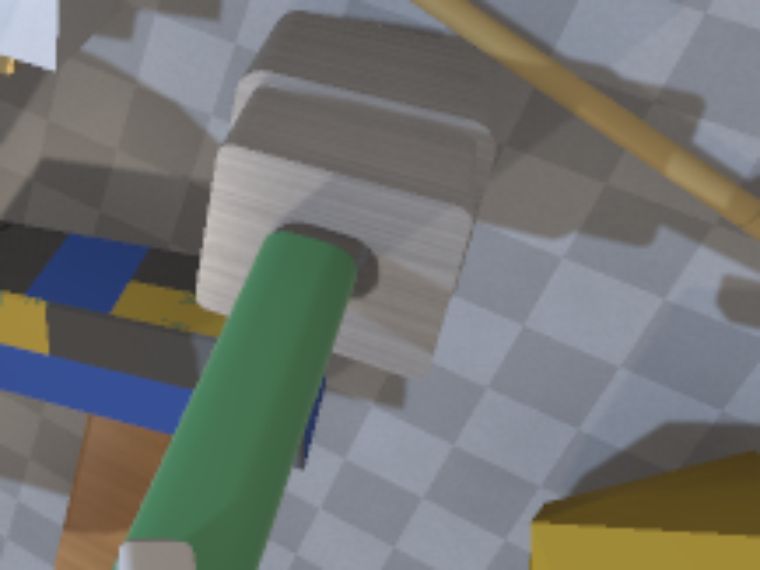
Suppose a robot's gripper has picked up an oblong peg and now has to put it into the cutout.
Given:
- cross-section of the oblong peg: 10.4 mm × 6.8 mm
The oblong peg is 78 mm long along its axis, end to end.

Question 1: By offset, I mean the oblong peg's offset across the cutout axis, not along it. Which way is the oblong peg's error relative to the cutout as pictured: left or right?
Left
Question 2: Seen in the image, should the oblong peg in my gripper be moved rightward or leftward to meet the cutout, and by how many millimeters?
Rightward, 1.3 mm
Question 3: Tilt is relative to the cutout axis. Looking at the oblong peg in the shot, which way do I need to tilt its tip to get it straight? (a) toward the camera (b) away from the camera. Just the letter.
b
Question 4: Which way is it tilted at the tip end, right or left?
right
